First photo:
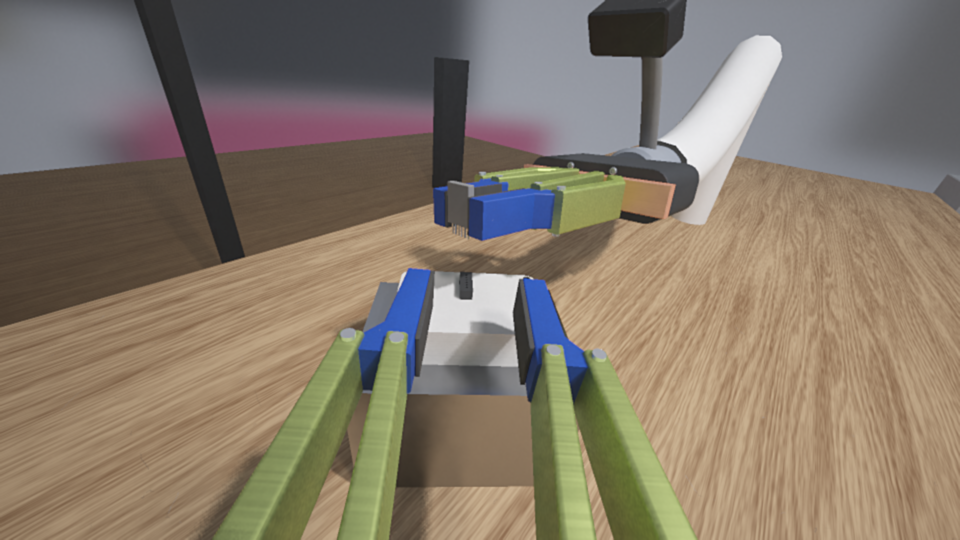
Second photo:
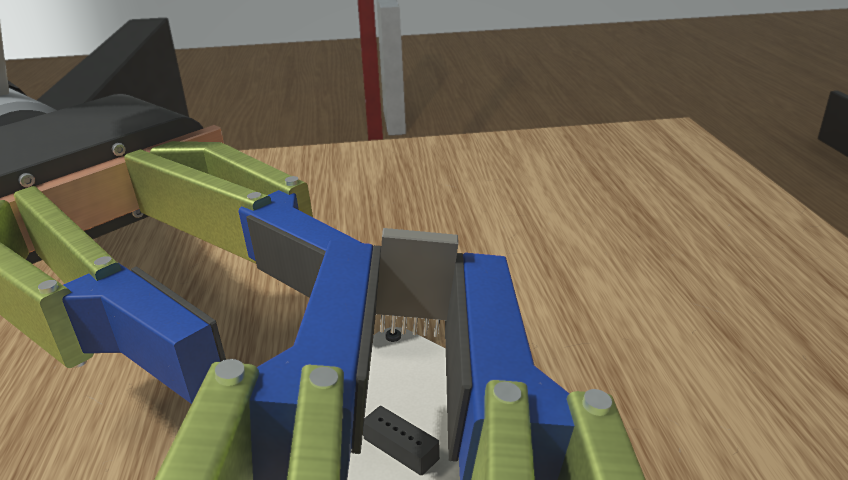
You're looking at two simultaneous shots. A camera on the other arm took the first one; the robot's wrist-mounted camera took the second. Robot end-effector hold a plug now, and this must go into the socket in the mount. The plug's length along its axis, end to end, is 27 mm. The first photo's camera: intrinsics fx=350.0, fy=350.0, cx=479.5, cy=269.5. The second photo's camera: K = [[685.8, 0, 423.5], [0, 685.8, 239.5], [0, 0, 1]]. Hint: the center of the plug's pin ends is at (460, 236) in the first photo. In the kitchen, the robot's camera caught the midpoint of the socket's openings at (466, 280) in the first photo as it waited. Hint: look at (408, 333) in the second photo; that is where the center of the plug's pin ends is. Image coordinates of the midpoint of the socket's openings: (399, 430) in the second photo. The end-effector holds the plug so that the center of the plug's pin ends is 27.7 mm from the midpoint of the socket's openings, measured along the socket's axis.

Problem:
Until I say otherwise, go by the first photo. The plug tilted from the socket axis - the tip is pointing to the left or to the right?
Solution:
Right

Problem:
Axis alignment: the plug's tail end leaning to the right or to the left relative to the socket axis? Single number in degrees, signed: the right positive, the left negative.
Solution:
-4

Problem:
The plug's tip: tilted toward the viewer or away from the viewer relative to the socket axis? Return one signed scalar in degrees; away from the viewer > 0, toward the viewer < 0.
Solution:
-7

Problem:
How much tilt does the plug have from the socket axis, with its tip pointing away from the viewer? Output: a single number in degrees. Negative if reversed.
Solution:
-7

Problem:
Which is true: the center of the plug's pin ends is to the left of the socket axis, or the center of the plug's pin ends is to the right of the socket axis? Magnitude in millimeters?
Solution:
5 mm left

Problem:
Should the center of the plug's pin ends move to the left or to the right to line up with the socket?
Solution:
Right

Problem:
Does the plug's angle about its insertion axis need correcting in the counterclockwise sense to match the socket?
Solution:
No.

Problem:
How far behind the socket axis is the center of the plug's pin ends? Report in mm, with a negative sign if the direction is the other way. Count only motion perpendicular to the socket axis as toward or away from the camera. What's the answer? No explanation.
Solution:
0

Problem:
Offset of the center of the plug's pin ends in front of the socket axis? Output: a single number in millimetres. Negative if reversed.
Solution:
0
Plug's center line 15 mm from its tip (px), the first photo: (460, 207)
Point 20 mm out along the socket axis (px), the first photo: (468, 249)
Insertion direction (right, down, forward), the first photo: [-0.09, 0.86, 0.51]
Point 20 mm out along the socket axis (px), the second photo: (395, 369)
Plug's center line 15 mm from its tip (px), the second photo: (415, 281)
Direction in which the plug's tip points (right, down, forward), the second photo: [-0.10, 0.84, 0.53]
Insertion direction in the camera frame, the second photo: [0.03, 0.86, 0.50]
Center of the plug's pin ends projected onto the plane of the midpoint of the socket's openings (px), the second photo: (413, 419)
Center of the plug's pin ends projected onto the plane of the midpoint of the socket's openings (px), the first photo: (457, 280)

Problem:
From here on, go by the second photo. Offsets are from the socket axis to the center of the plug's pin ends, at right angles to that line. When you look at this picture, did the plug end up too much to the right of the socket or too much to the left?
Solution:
right

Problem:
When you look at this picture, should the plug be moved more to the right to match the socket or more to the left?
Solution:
left
